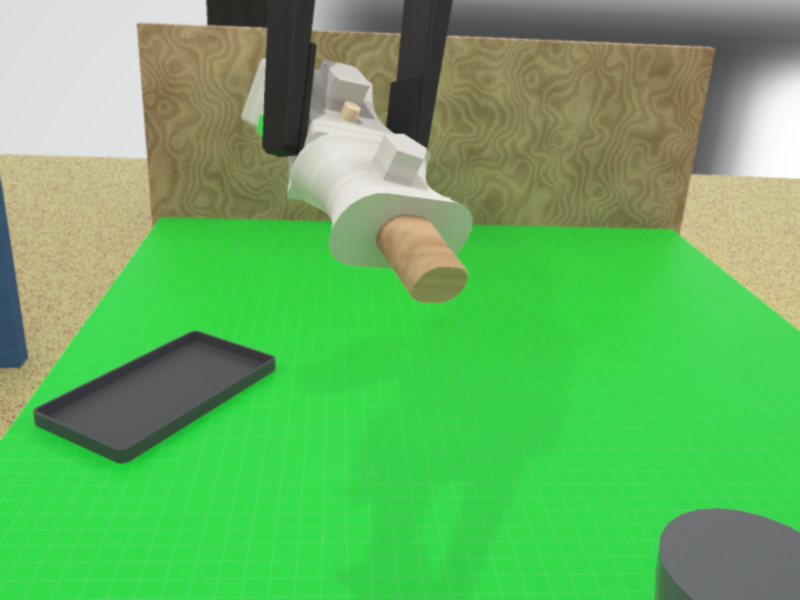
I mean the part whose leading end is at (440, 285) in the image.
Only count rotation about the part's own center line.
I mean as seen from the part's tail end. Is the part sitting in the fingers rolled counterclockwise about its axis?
No
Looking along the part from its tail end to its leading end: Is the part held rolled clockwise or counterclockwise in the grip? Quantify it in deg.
3° clockwise
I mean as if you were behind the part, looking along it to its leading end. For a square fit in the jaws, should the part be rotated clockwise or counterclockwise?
Counterclockwise
